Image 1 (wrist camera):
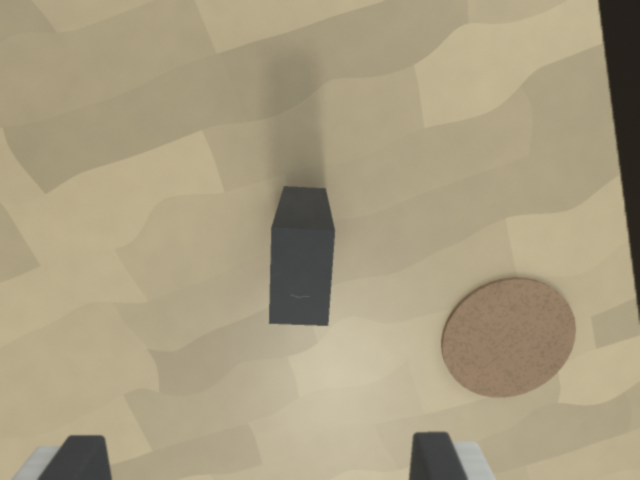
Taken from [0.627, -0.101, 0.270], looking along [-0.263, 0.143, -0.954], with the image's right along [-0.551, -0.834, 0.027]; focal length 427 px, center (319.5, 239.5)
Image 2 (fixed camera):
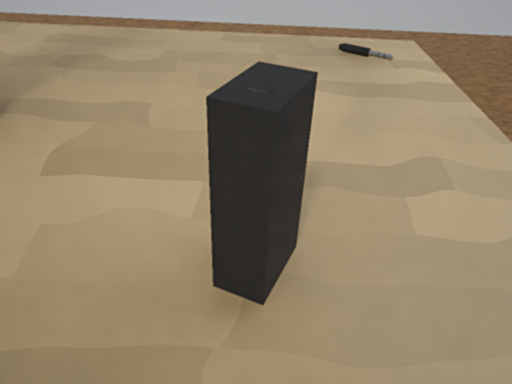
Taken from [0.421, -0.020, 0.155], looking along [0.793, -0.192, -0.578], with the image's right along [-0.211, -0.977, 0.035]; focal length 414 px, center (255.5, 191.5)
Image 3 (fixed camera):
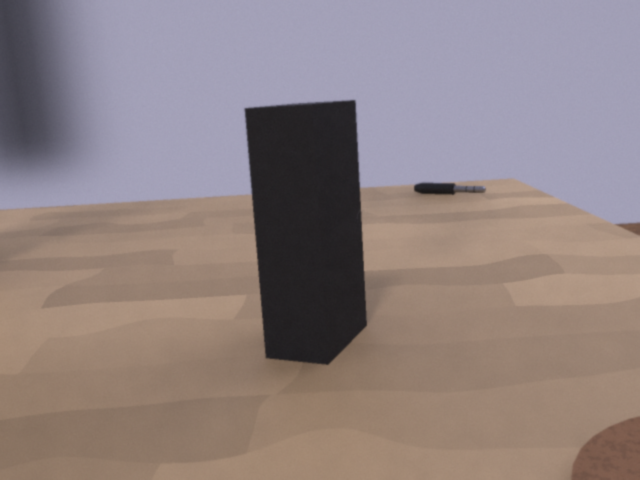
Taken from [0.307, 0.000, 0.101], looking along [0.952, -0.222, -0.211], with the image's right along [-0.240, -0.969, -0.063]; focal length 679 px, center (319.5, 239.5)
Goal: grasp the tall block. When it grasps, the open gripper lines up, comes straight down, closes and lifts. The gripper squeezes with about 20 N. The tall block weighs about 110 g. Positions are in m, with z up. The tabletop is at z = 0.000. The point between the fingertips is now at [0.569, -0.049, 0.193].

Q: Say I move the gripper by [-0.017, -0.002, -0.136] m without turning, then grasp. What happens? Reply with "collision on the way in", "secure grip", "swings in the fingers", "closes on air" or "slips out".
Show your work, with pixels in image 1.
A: Open fingertips: [245, 280] and [370, 281]
Their height above the table: 0.057 m
Way in: clear.
The fingers overlap it by 0.040 m from their tips.
Width at the pads: 0.027 m
Once gripped, the pads press on it head-on.
Weight: about 110 g
Center of mass: [302, 244], 0.019 m horizontally from the middle of where it's gripped
The pads can hold that.
Answer: secure grip
